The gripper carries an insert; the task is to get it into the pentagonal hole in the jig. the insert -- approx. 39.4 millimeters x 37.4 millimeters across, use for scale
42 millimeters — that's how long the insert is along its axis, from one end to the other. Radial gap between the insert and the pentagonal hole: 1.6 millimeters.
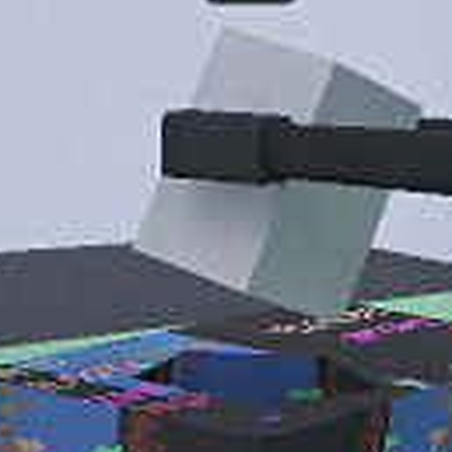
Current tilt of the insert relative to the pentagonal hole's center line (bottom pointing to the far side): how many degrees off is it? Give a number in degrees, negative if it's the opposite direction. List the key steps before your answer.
If it were straight, the insert would be seen about 80° from end-on
It's seen about 88° from end-on
Its top leans 88 - 80 = 8° to the far side, so its bottom points to the near side
Answer: -8
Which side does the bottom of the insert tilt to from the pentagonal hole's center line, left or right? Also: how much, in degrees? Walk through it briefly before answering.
Bottom at (234, 284)
30 mm back along its center line: (295, 130)
If it were straight, that would be at (246, 120)
The difference has a component of 49.7 px right
At about 5.55 px/mm, that's 49.7 / 5.55 = 9.0 mm
Its top leans asin(9.0 / 30) = 17° that way, so its bottom points left
Answer: Left, 17 degrees
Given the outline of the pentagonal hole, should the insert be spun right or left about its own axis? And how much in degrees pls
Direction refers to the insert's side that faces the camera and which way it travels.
Left, 4 degrees
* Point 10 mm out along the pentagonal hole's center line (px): (260, 319)
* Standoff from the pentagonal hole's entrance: 15.5 mm
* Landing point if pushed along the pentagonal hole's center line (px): (228, 369)
